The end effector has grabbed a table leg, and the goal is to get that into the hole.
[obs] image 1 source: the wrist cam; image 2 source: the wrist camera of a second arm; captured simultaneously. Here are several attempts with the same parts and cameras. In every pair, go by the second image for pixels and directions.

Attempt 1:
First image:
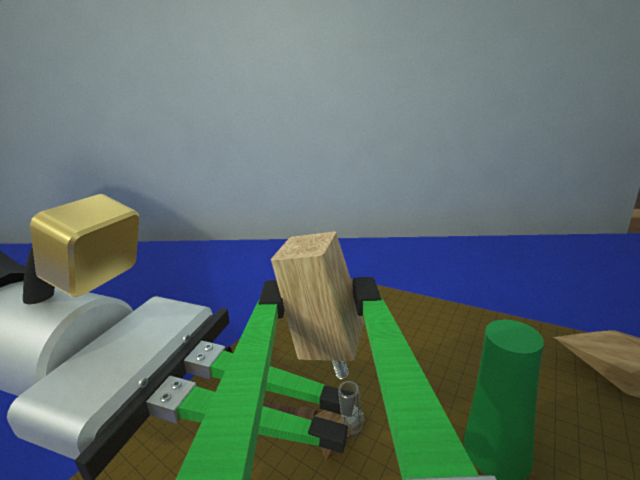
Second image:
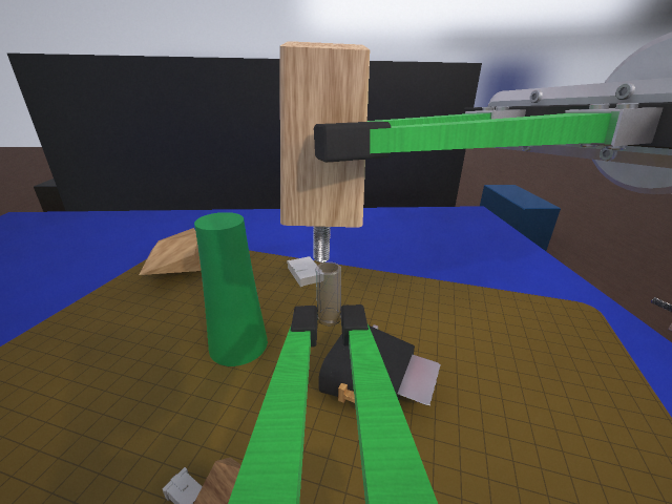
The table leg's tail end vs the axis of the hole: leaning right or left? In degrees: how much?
right, 2°
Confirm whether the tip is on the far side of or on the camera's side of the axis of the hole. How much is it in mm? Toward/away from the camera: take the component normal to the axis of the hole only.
camera's side, 3.0 mm
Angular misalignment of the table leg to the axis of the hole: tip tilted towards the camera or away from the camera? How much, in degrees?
away, 7°
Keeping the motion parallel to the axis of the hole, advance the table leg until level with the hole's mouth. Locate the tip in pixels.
[321, 271]

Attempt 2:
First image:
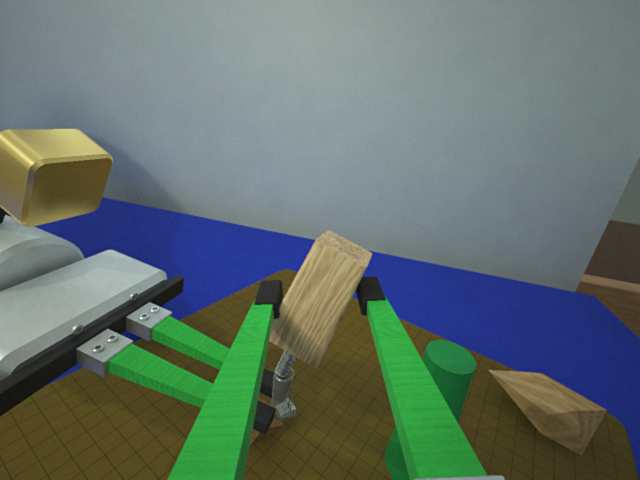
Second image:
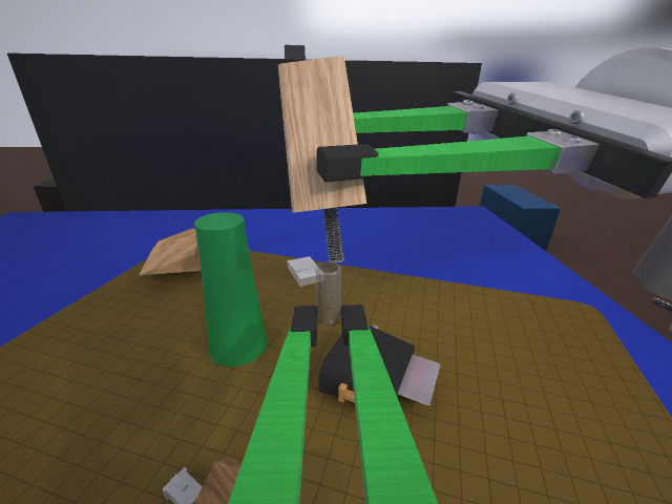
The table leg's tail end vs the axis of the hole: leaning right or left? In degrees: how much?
left, 7°
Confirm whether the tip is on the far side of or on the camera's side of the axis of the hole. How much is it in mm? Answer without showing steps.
camera's side, 0.6 mm
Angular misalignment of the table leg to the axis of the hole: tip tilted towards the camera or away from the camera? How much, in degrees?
towards, 17°
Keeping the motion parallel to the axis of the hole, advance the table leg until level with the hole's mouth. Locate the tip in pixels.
[336, 268]

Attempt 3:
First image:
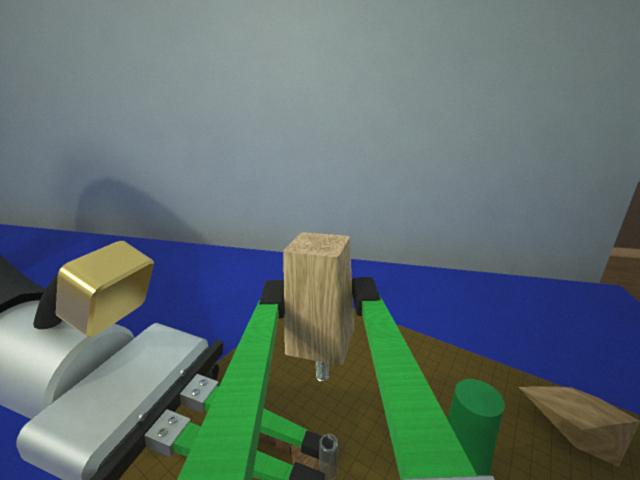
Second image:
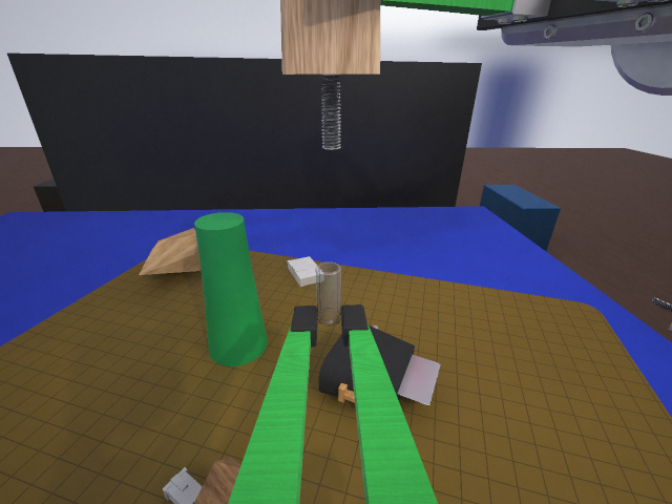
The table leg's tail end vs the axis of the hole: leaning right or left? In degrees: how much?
0°
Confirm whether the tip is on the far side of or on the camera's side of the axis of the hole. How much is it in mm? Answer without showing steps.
camera's side, 2.9 mm
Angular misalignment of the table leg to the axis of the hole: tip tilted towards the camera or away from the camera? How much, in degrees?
away, 1°
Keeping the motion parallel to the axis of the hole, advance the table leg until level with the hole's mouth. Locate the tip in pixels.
[332, 271]

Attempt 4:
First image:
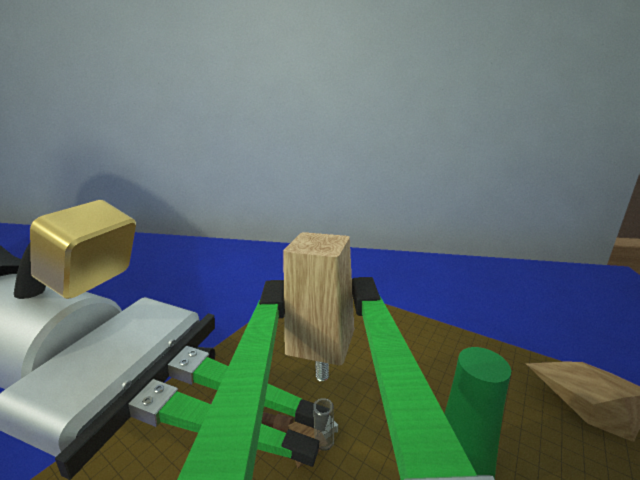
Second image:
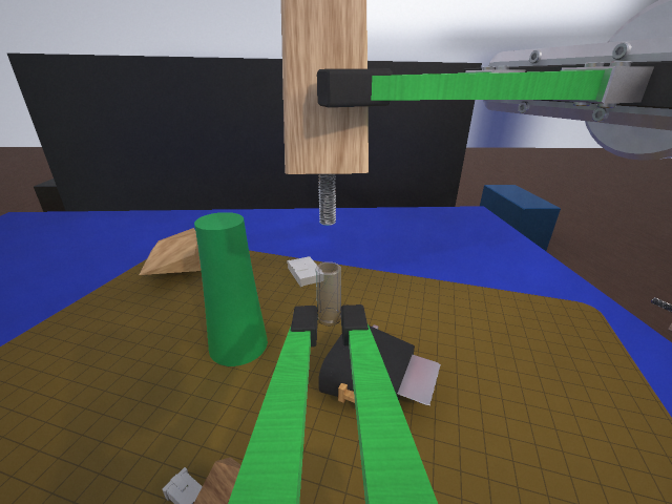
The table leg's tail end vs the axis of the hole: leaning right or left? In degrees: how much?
0°
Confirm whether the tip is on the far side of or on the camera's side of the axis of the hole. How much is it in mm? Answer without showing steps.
0.0 mm
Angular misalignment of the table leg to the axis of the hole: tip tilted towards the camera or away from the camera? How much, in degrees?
0°
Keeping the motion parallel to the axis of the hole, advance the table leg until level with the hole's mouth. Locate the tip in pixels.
[328, 267]

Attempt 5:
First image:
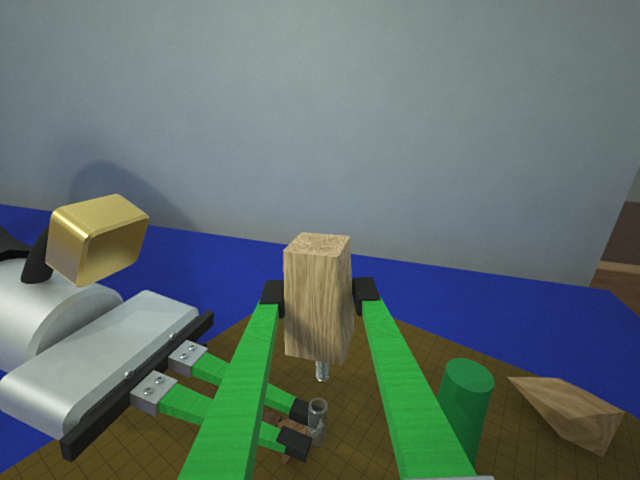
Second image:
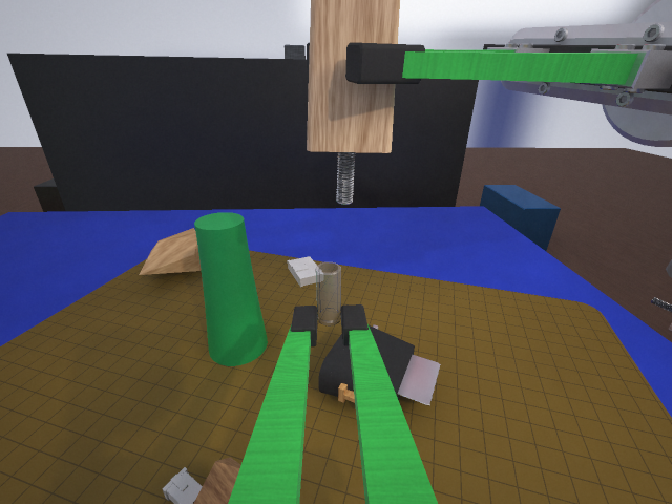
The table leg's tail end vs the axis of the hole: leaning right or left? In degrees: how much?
right, 2°
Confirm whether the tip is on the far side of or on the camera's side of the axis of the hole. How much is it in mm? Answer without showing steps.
far side, 2.8 mm
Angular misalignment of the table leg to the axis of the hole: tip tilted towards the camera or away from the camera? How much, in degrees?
away, 4°
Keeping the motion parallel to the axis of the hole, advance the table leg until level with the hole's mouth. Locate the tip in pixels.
[344, 263]

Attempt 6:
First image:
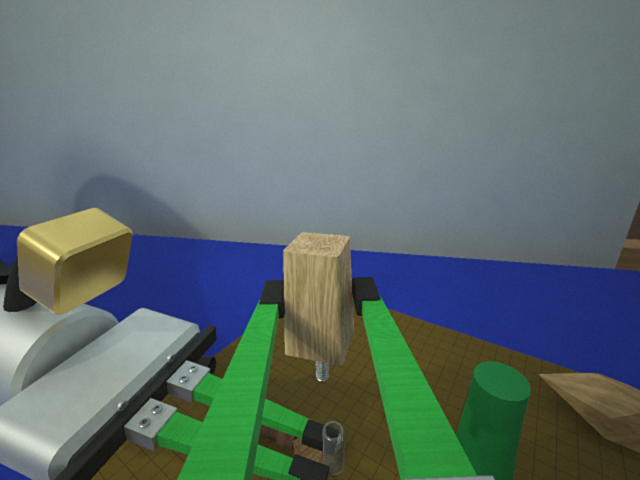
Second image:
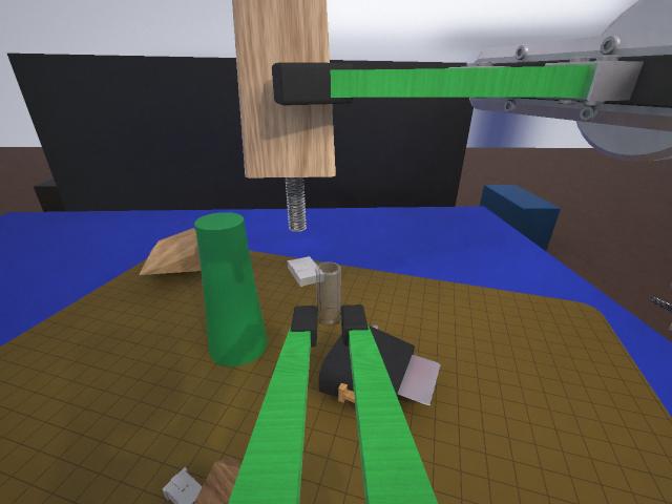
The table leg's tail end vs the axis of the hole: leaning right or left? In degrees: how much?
0°
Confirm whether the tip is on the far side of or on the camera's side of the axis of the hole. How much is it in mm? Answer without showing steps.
camera's side, 7.2 mm
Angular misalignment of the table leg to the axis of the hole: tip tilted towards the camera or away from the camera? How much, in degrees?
0°
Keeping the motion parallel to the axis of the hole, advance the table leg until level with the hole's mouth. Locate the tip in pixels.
[300, 278]
